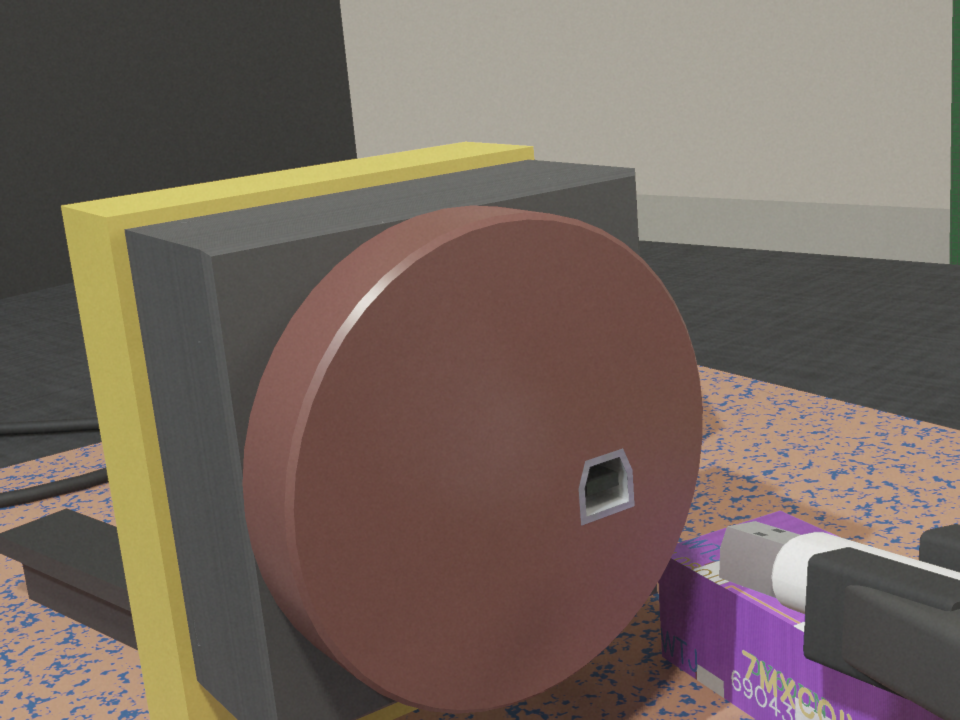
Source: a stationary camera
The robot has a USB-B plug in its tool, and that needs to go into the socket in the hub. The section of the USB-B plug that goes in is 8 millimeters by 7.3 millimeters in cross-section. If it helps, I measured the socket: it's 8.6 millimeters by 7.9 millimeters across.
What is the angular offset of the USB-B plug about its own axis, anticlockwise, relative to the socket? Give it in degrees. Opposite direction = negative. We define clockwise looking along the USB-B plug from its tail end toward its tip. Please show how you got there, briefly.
Across its tip, its midline runs from (737, 572) to (740, 523)
Matched to the socket, that would run from (740, 571) to (737, 524)
So it's rolled about 9° clockwise
=> -9
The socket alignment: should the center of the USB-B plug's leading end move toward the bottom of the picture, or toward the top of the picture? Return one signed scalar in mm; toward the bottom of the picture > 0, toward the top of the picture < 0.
-1.4
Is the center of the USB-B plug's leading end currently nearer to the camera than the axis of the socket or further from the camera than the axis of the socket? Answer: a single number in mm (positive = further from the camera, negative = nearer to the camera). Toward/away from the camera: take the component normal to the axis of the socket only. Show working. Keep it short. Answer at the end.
Tip at (738, 548), socket at (606, 485)
Gap along the axis ≈ 23.9 mm
Pushed straight in, it lands at (629, 504)
Its miss has a component of 28.3 px further from the camera
Scale that way ≈ 4.63 px/mm
Offset = 28.3 / 4.63 = 6.1 mm
=> 6.1
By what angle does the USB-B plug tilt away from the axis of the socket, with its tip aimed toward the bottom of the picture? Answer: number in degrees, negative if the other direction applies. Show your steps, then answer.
Tip at (738, 548)
10 mm back along its center line: (791, 565)
If it were straight, that would be at (791, 569)
The difference has a component of 3.4 px toward the top of the picture
At about 7.3 px/mm, that's 3.4 / 7.3 = 0.5 mm
Its tail end leans asin(0.5 / 10) = 3° that way, so its tip points toward the bottom of the picture
=> 3
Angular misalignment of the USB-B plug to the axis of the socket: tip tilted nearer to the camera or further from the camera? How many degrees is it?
Further, 2°
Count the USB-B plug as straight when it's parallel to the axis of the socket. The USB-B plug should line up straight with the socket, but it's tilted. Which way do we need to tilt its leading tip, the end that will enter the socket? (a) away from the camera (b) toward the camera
b
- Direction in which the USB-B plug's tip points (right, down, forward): [-0.56, -0.12, 0.82]
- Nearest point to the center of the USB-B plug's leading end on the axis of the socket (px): (715, 528)
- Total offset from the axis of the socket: 6.3 mm
